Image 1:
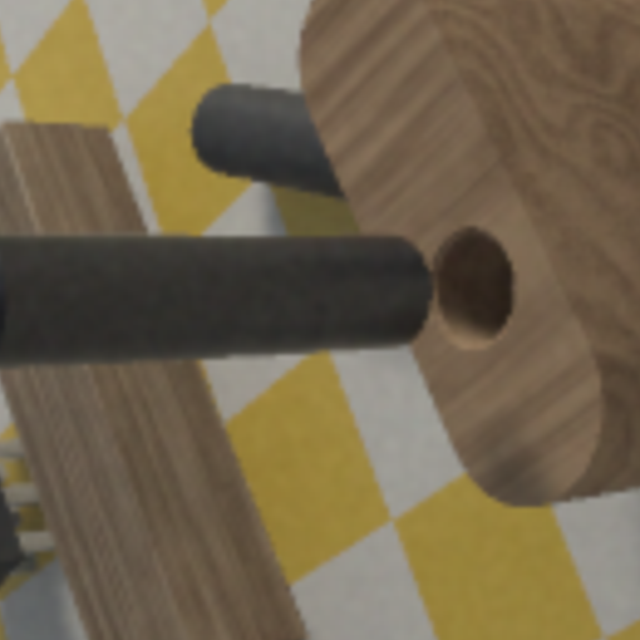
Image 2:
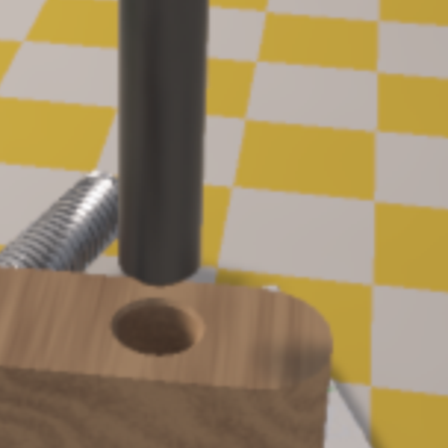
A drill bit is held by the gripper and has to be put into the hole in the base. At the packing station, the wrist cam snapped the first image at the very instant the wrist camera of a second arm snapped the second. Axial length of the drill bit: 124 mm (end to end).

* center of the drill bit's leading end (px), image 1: [401, 291]
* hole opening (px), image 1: [470, 288]
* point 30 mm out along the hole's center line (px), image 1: [272, 295]
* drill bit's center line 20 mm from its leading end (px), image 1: [262, 295]
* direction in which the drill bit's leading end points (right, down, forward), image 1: [0.78, 0.05, 0.62]
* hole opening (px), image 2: [157, 326]
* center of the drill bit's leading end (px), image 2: [159, 266]
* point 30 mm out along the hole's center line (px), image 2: [161, 161]
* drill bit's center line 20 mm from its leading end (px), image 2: [161, 155]
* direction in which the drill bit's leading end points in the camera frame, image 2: [-0.01, 0.91, 0.41]
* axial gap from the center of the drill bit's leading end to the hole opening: 11.2 mm
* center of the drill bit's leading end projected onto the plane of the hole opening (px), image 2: [157, 326]
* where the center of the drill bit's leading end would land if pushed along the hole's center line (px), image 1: [470, 289]
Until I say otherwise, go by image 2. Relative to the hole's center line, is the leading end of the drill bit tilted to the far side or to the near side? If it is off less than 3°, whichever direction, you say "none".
none
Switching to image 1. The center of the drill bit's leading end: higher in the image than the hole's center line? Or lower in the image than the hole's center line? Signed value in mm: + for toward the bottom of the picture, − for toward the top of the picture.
0.0
